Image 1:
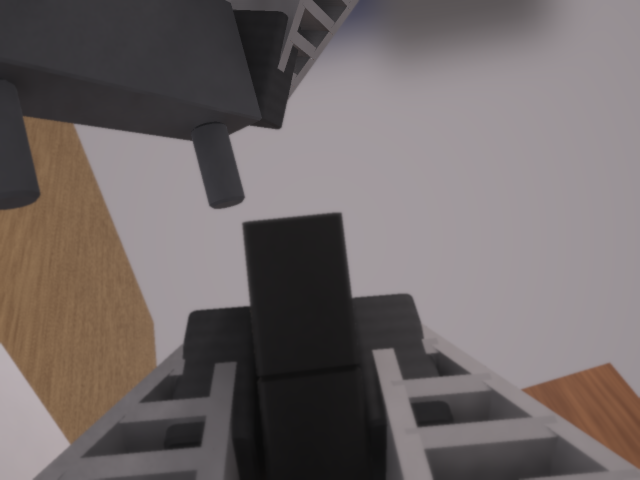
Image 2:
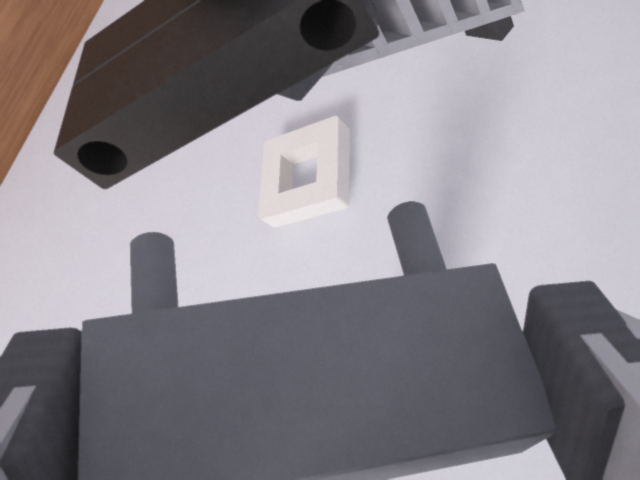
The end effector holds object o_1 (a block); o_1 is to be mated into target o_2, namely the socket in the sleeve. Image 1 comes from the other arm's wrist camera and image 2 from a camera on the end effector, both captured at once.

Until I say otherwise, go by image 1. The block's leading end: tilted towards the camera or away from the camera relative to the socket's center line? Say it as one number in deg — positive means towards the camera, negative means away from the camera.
-0.8
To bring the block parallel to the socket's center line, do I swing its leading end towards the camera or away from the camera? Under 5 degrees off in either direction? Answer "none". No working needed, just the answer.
none
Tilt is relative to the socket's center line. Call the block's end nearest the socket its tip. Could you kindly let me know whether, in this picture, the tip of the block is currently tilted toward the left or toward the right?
The tip is tilted toward the right.
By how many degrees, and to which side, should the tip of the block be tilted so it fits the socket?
9.0° to the left
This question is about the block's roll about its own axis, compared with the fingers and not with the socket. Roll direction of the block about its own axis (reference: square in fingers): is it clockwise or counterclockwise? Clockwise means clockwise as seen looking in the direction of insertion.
clockwise
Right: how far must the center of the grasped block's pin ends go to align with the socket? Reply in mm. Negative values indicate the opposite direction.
22.6
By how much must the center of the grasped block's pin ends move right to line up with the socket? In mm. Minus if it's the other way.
22.6
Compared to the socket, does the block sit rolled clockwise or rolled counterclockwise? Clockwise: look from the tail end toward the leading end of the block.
clockwise
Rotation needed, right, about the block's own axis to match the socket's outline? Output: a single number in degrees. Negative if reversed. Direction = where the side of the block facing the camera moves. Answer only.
34.3
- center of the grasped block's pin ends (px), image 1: (142, 204)
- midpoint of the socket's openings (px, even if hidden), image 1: (289, 248)
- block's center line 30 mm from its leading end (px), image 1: (99, 32)
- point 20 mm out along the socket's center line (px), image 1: (276, 128)
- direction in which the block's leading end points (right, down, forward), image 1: [0.26, 0.96, -0.09]
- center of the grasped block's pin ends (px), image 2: (283, 225)
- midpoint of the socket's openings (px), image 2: (205, 98)
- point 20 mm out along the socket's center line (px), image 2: (199, 193)
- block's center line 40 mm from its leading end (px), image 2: (327, 465)
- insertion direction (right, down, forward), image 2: [-0.09, -0.79, 0.61]
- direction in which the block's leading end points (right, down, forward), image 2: [-0.19, -0.84, 0.50]
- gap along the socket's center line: 9.9 mm
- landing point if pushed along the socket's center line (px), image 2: (280, 183)
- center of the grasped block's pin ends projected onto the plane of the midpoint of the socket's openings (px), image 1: (146, 264)
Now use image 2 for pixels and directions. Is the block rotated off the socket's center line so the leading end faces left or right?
left
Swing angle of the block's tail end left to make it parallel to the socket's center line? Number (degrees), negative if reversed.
6.6
